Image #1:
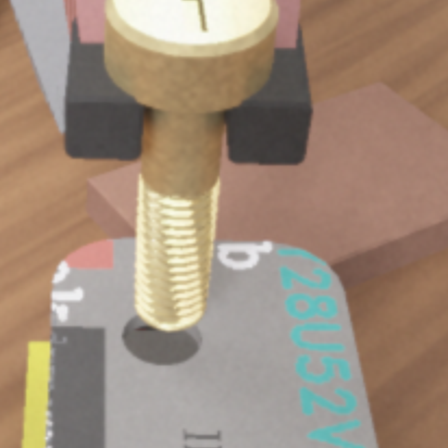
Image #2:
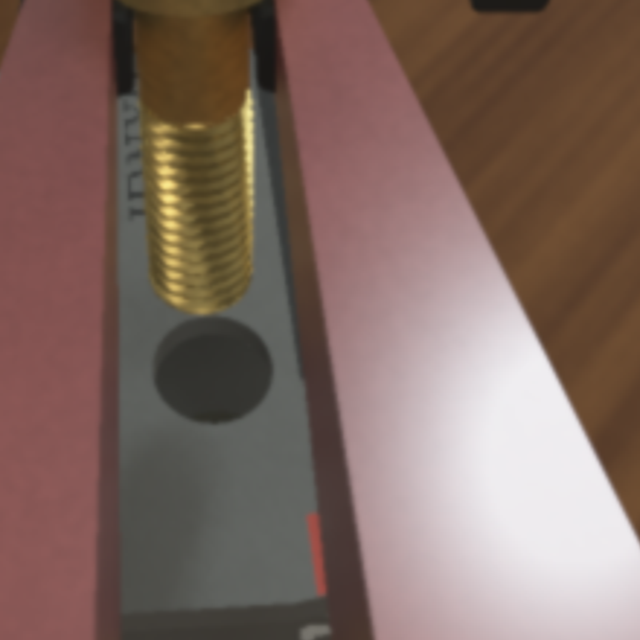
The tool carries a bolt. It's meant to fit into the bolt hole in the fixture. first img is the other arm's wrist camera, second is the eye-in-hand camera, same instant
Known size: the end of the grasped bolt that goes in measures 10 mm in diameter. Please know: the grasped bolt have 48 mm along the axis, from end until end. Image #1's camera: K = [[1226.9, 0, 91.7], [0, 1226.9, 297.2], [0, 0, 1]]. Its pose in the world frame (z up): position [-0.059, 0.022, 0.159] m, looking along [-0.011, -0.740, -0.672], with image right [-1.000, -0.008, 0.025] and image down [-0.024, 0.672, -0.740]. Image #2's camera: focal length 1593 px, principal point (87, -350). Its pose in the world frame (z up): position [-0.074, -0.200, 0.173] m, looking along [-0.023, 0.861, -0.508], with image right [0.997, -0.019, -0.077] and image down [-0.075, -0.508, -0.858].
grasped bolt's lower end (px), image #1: (170, 306)
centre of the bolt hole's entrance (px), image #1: (162, 337)
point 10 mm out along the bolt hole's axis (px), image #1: (166, 285)
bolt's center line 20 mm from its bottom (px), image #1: (178, 194)
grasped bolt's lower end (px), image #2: (200, 274)
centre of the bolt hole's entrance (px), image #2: (212, 368)
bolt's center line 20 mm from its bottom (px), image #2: (195, 115)
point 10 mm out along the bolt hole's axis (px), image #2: (208, 299)
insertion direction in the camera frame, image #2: [0.08, 0.86, 0.51]
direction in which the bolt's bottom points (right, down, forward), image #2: [0.06, 0.88, 0.47]
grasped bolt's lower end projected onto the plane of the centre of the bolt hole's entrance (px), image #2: (204, 336)
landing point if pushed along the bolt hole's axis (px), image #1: (166, 354)

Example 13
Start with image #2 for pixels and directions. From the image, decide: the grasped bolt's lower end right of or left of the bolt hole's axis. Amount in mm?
0.6 mm left

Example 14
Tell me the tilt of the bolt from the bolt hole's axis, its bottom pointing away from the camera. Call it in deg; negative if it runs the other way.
-2.7

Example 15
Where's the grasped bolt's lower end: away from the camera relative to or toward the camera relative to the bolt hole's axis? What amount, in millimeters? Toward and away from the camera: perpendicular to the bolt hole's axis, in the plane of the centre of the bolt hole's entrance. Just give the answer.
3.5 mm away

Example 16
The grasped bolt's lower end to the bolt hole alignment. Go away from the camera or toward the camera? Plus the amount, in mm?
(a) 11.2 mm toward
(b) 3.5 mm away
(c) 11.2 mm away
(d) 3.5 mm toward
d

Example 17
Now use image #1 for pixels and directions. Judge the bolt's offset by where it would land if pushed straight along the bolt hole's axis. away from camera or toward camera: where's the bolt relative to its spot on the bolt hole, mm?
toward camera, 3.4 mm

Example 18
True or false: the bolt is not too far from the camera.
True
